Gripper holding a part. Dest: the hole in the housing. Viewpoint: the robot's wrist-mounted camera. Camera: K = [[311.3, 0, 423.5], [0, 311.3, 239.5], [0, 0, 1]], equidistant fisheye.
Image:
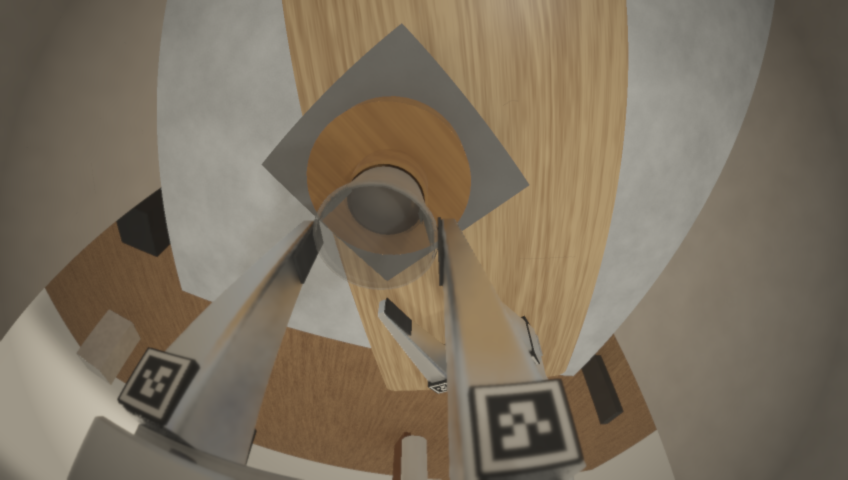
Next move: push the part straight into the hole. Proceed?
Yes. It's lined up and straight, so guide it straight in.

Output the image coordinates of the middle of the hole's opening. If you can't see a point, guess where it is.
x=385, y=201

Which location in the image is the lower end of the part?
x=385, y=201

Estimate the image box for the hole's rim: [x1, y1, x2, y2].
[347, 163, 424, 234]

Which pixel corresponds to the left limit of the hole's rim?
x=347, y=190

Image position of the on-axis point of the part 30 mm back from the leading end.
x=376, y=234

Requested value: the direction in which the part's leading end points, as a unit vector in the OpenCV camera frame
[0.01, -0.54, 0.84]

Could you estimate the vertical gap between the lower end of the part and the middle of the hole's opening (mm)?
1 mm

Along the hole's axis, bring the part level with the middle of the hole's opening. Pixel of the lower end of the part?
x=385, y=201

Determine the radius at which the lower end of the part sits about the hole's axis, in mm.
0 mm
